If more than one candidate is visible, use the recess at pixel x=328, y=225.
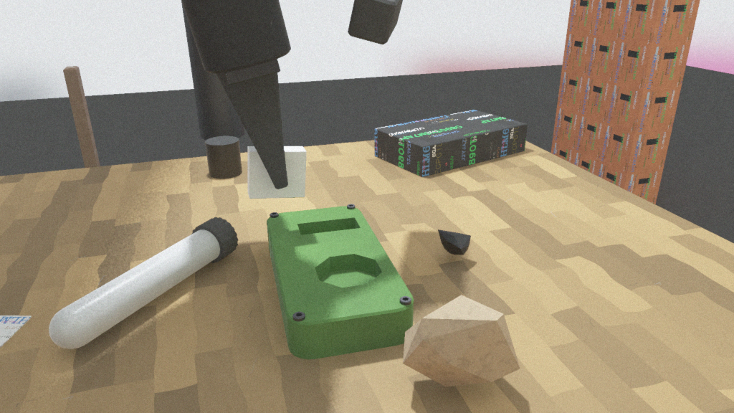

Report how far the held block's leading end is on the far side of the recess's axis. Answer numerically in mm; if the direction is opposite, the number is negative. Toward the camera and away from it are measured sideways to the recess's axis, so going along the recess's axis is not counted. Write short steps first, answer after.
Bottom at (276, 195), recess at (328, 225)
Gap along the axis ≈ 23.4 mm
Pushed straight in, it lands at (279, 230)
Its miss has a component of 1.8 px to the near side
Scale that way ≈ 0.69 px/mm
Offset = 1.8 / 0.69 = 2.6 mm
So: -2.6
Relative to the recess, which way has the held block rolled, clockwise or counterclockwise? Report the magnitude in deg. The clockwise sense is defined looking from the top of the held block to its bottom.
counterclockwise, 2°
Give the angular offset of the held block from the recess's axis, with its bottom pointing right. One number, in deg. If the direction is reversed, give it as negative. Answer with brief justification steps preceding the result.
Bottom at (276, 195)
10 mm back along its center line: (276, 178)
If it were straight, that would be at (274, 179)
The difference has a component of 1.6 px right
At about 1.73 px/mm, that's 1.6 / 1.73 = 0.9 mm
Its top leans asin(0.9 / 10) = 5° that way, so its bottom points left
So: -5
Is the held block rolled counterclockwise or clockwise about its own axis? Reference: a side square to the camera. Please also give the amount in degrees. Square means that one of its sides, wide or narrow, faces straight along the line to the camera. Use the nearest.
counterclockwise, 8°
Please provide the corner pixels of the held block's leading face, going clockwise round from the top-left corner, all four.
(247, 192), (301, 191), (304, 197), (249, 199)
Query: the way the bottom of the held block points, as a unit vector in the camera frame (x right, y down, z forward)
[-0.07, 0.93, 0.35]
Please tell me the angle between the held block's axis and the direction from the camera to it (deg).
71°
